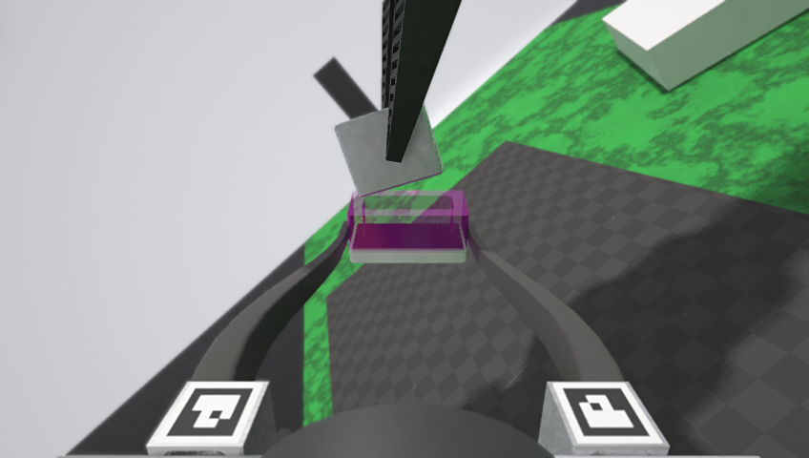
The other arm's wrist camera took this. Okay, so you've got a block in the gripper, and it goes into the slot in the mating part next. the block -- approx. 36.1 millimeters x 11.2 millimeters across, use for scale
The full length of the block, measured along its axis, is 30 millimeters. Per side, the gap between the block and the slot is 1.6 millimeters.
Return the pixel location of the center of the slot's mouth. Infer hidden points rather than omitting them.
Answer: (408, 202)
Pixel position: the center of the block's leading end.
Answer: (401, 183)
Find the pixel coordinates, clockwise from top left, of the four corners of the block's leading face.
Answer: (365, 191), (441, 169), (441, 174), (361, 197)
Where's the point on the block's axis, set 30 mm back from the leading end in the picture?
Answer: (378, 111)
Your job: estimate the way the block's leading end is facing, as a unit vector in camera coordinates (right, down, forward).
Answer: [0.31, 0.91, 0.29]
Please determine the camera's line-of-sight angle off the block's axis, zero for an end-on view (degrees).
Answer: 78.1°
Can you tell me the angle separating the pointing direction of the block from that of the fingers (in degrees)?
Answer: 28.2°
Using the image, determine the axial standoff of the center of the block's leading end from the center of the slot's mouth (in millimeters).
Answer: 11.4 mm
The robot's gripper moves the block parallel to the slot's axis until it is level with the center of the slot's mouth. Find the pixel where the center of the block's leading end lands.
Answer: (401, 208)
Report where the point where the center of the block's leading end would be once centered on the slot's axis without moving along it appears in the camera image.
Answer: (408, 177)
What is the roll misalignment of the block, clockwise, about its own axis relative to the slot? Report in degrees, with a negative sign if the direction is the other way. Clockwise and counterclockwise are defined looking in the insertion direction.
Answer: 3.2
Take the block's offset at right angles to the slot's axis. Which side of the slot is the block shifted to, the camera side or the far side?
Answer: The camera side, 5.8 mm.
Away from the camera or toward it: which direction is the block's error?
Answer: Toward the camera.
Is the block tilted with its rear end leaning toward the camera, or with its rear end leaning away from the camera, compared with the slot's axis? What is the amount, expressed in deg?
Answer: away, 10.3°
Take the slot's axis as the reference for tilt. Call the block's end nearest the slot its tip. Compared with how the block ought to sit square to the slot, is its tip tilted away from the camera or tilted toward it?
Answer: Toward it
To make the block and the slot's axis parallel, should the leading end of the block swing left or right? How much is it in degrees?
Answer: left, 17.7°
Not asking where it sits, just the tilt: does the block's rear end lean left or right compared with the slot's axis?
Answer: left
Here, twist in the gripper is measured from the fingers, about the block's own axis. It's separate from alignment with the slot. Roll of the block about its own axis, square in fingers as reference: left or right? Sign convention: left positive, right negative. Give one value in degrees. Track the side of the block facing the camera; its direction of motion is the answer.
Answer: 14.6
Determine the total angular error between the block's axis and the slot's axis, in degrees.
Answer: 20.4°
